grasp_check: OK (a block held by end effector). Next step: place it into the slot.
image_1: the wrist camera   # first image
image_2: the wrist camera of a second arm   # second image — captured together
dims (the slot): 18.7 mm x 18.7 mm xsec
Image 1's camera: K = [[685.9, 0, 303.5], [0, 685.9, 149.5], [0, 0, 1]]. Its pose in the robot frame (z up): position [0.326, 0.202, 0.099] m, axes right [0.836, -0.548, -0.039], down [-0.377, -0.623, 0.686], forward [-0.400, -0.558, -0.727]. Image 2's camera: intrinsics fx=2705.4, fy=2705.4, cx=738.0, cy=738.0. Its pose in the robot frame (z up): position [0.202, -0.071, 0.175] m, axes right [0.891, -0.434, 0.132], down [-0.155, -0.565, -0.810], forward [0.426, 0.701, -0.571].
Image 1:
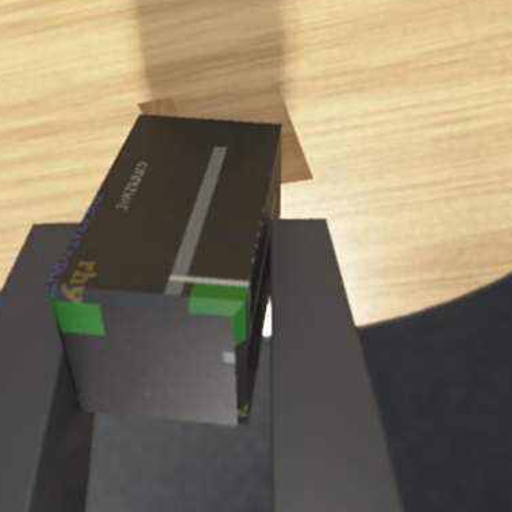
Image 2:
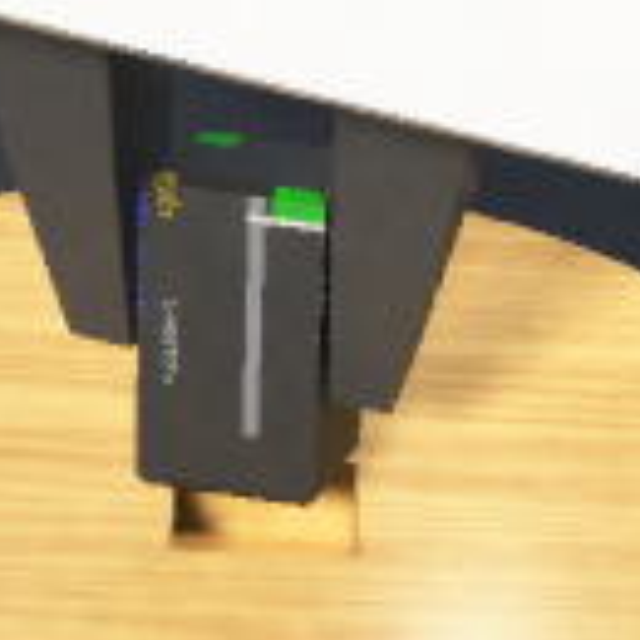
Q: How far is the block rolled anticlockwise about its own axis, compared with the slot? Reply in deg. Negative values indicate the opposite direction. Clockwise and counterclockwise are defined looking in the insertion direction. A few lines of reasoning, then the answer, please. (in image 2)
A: Across its tip, its midline runs from [173, 457] to [327, 480]
Matched to the slot, that would run from [169, 465] to [330, 472]
So it's rolled about 17° clockwise
Answer: -17

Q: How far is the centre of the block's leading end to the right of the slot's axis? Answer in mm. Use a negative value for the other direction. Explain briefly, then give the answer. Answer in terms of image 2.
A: Tip at [250, 468], slot at [266, 504]
Gap along the axis ≈ 4.5 mm
Pushed straight in, it lands at [249, 507]
Its miss has a component of 17.0 px to the left
Scale that way ≈ 10.02 px/mm
Offset = 17.0 / 10.02 = 1.7 mm
Answer: -1.7

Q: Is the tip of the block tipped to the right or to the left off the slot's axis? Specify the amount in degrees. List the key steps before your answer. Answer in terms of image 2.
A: Tip at [250, 468]
30 mm back along its center line: [259, 173]
If it were straight, that would be at [259, 191]
The difference has a component of 1.1 px to the left
At about 10.74 px/mm, that's 1.1 / 10.74 = 0.1 mm
Its tail end leans asin(0.1 / 30) = 0° that way
Answer: 0°

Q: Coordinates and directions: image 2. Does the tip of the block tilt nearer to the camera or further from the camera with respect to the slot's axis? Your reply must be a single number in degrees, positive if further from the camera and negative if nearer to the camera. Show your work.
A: Tip at [250, 468]
30 mm back along its center line: [259, 173]
If it were straight, that would be at [259, 191]
The difference has a component of 22.0 px further from the camera
At about 4.45 px/mm, that's 22.0 / 4.45 = 4.9 mm
Its tail end leans asin(4.9 / 30) = 9° that way, so its tip points nearer to the camera
Answer: -9
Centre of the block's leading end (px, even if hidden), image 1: [214, 172]
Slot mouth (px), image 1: [229, 143]
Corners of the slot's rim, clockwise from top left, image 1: [136, 103], [274, 75], [313, 179], [190, 199]
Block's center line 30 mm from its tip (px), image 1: [155, 356]
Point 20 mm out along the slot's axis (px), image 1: [208, 262]
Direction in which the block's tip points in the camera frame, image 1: [0.08, -0.56, 0.82]
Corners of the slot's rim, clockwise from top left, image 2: [174, 453], [356, 461], [361, 556], [169, 549]
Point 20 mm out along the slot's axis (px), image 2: [272, 327]
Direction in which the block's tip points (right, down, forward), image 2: [-0.11, 0.90, 0.43]
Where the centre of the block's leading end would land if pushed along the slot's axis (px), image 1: [219, 149]

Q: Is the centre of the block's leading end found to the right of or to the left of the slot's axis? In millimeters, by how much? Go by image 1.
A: Left, 1.2 mm

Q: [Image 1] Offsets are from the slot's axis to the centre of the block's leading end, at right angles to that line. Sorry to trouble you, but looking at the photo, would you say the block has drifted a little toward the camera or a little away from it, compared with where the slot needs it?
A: away

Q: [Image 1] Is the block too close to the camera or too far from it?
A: Too far
